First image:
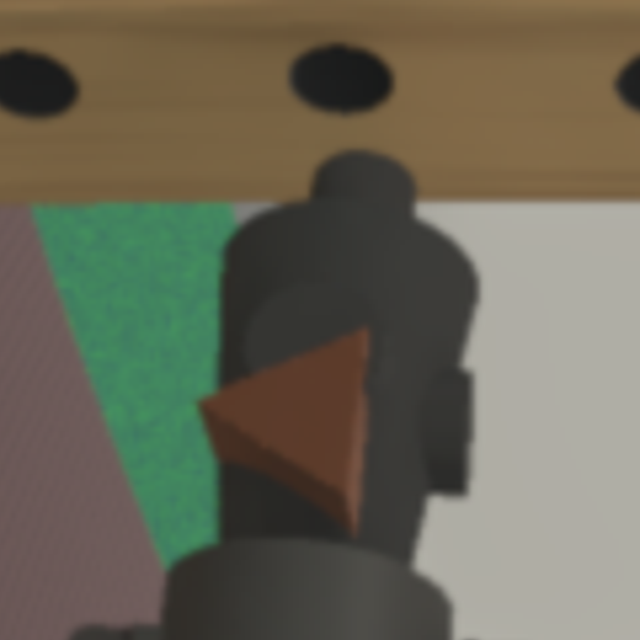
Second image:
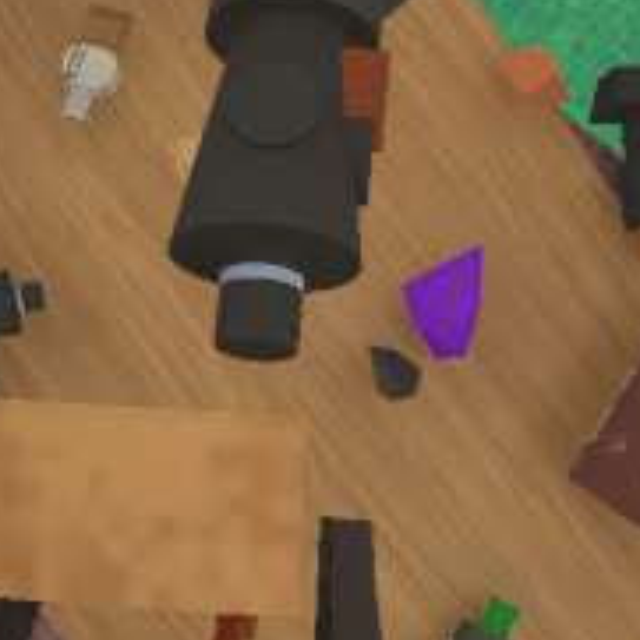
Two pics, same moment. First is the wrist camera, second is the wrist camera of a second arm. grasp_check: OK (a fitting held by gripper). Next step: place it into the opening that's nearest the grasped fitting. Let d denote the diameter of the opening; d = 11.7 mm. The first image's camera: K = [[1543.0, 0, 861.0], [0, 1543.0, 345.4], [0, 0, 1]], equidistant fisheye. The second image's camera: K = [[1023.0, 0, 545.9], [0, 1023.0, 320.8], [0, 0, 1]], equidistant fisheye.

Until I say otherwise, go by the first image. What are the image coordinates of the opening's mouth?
[341, 80]

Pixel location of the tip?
[365, 182]

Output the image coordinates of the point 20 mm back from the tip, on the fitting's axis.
[340, 344]

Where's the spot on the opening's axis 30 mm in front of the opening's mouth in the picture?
[319, 308]

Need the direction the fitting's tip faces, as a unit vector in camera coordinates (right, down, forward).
[-0.06, -0.84, 0.54]

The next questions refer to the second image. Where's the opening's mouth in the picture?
[240, 472]

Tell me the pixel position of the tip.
[255, 350]

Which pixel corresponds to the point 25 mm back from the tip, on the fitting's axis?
[274, 176]

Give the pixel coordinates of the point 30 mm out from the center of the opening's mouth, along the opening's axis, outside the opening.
[253, 253]

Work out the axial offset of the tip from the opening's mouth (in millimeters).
15.5

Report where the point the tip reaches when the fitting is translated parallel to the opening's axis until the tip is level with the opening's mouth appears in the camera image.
[250, 470]

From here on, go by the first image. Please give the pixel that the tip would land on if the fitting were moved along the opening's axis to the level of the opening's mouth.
[375, 70]

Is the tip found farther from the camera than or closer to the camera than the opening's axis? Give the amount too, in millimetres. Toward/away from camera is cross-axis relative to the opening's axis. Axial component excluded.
2.2 mm closer

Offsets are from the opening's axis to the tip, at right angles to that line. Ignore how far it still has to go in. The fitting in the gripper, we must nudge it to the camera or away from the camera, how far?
Away from the camera, 2.2 mm.

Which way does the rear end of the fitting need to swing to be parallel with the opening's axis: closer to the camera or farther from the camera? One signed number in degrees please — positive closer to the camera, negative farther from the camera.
-0.8

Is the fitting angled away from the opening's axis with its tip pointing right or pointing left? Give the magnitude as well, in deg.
3.7° right

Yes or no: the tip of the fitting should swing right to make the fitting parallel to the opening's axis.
No

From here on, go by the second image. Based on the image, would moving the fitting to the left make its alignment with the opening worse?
No

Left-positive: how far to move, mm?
1.3 mm
